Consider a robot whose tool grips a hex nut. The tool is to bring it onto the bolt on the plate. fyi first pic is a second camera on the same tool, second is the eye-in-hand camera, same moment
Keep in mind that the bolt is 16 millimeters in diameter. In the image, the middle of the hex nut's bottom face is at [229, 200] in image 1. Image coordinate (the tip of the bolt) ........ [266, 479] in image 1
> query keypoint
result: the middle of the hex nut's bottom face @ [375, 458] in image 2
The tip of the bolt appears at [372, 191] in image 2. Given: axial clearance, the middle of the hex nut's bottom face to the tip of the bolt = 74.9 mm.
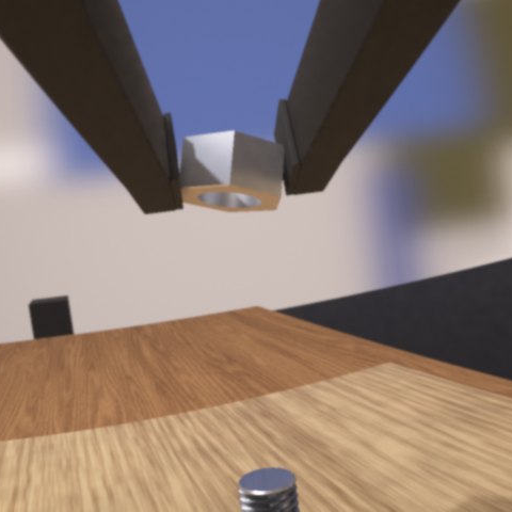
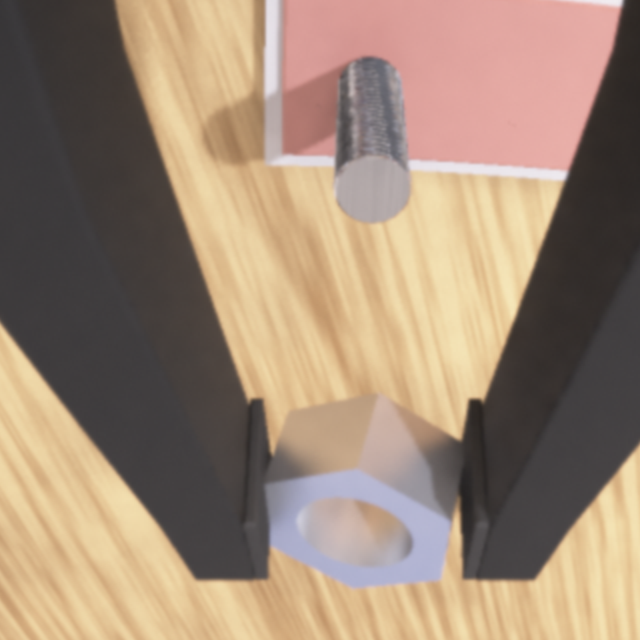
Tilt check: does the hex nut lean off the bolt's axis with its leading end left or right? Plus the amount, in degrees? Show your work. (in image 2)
Leading end at [375, 458]
10 mm back along its center line: [360, 513]
If it were straight, that would be at [376, 505]
The difference has a component of 16.1 px left
At about 7.19 px/mm, that's 16.1 / 7.19 = 2.2 mm
Its back end leans asin(2.2 / 10) = 13° that way, so its leading end points right
Answer: Right, 13°
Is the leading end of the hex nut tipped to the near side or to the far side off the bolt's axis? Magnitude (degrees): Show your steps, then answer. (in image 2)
Leading end at [375, 458]
10 mm back along its center line: [360, 513]
If it were straight, that would be at [376, 505]
The difference has a component of 9.2 px to the far side
At about 5.19 px/mm, that's 9.2 / 5.19 = 1.8 mm
Its back end leans asin(1.8 / 10) = 10° that way, so its leading end points to the near side
Answer: Near side, 10°
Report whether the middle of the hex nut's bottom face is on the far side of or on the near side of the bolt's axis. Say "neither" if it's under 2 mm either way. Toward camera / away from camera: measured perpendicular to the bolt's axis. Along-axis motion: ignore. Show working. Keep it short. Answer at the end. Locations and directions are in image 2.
Image 2: leading end at [375, 458], bolt at [372, 191]
Image 1: leading end at [229, 200], bolt at [266, 479]
Let g be the gap along the axis, d the offset away from image 2's camera, and s the offset to the right in image 2
s ≈ -0.4 mm
In image 2 it looks 38.4 mm out along the axis: 0.45 g + 0.9 d = 38.4
In image 1 it looks 69.6 mm out along the axis: 0.9 g + 0.44 d - 0.04 s = 69.6
Solving: g = 74.7 mm, d = 5.3 mm
Answer: Far side
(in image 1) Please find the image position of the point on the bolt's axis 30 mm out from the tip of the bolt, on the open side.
[252, 374]
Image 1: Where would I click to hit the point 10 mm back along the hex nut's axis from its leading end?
[232, 163]
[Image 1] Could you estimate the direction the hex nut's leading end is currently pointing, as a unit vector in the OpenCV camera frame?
[-0.08, 0.96, -0.25]
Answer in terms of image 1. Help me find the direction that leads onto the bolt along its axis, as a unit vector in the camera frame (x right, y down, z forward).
[0.13, 0.99, -0.06]
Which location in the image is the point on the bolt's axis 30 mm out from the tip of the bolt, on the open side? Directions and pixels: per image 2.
[374, 266]
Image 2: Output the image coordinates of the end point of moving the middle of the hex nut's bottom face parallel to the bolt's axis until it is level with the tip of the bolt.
[371, 215]
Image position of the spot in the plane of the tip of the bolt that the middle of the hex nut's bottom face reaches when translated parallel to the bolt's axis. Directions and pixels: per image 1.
[264, 470]
